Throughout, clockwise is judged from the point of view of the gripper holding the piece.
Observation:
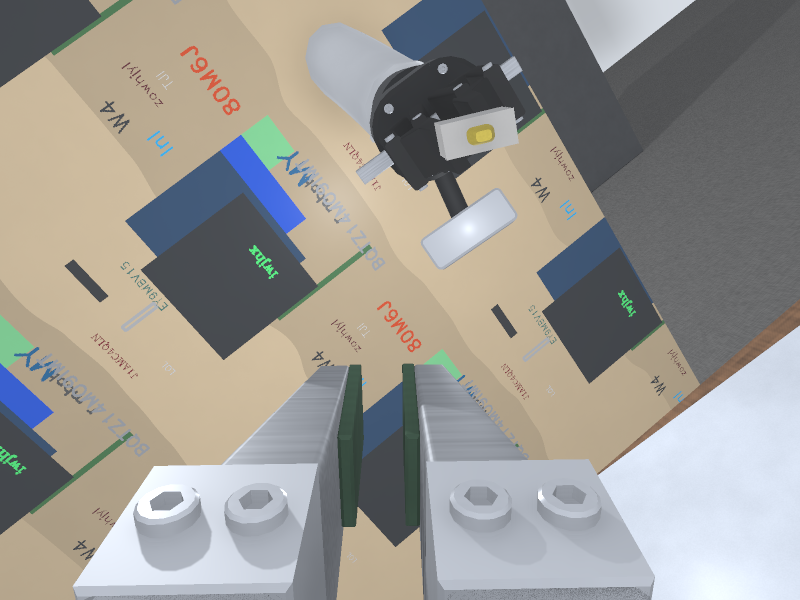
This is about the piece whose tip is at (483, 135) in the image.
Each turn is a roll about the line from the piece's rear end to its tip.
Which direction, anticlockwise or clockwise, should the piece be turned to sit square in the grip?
Clockwise
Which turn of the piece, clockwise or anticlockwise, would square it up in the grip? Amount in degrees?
22 degrees clockwise
